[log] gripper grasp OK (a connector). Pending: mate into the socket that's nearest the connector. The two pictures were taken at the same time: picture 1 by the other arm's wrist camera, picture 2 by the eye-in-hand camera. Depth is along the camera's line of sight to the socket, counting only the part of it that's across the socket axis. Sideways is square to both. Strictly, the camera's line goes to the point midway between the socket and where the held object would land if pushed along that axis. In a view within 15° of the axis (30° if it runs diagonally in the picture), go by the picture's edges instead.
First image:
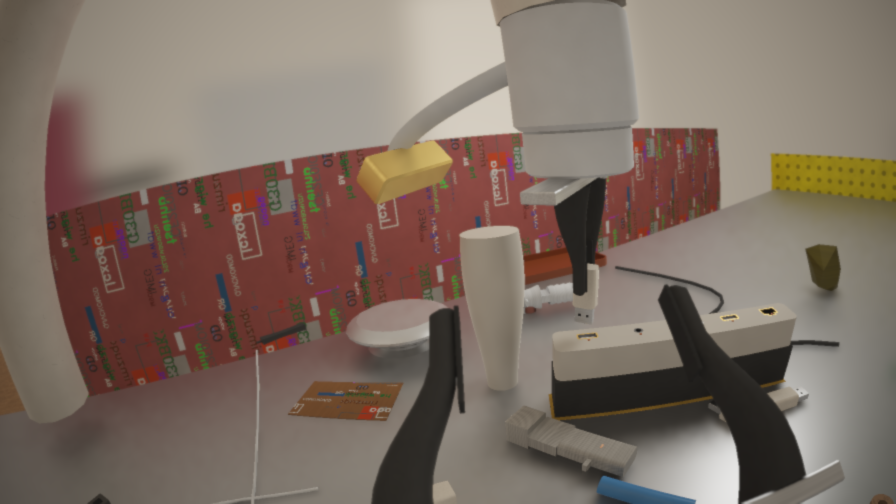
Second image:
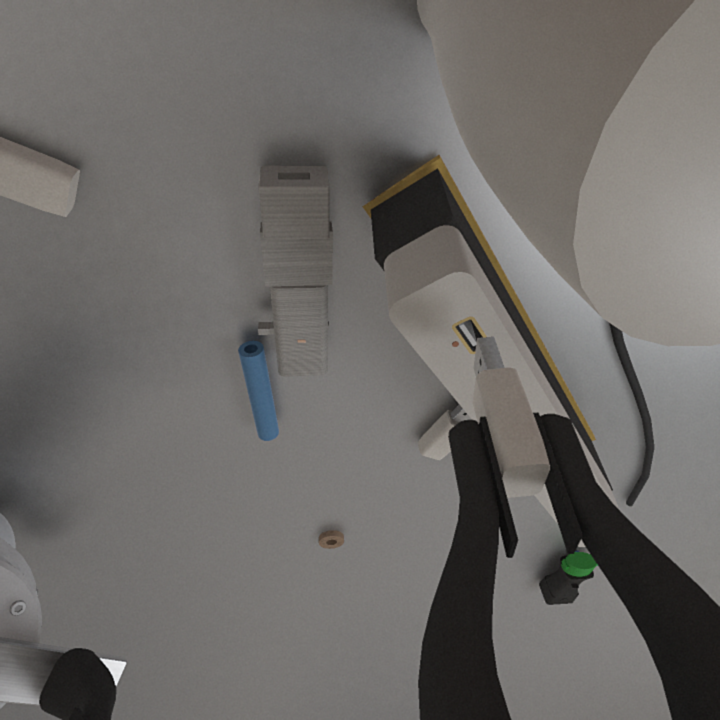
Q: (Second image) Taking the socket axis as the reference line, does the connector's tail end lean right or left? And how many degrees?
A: Right, 0.8°

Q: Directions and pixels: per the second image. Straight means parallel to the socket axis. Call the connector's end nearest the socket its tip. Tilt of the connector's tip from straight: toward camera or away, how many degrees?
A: Toward, 2.6°

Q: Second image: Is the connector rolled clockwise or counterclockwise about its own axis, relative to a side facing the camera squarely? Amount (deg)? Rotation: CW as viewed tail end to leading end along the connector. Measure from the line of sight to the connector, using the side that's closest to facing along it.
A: Clockwise, 16.7°

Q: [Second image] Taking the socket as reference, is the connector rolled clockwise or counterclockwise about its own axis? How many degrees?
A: Clockwise, 28.5°

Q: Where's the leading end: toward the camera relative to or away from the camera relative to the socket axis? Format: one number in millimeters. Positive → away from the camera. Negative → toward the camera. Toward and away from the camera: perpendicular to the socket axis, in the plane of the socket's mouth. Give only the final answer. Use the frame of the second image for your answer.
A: -2

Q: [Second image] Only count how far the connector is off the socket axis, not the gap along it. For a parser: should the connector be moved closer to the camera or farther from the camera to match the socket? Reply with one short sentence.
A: It should be moved farther from the camera.
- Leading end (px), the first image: (584, 321)
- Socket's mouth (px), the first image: (587, 335)
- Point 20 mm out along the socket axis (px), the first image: (587, 309)
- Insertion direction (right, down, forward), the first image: [0.13, 0.94, 0.31]
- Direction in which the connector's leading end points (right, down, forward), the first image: [0.09, 0.94, 0.32]
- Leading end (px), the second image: (483, 352)
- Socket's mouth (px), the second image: (471, 336)
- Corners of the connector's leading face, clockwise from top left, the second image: (476, 337), (494, 335), (489, 366), (473, 367)
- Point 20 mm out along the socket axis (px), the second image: (486, 388)
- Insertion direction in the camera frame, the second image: [-0.03, -0.71, 0.71]
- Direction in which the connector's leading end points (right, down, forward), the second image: [-0.06, -0.73, 0.68]
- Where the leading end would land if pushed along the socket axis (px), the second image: (476, 328)
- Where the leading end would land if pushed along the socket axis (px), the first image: (583, 334)
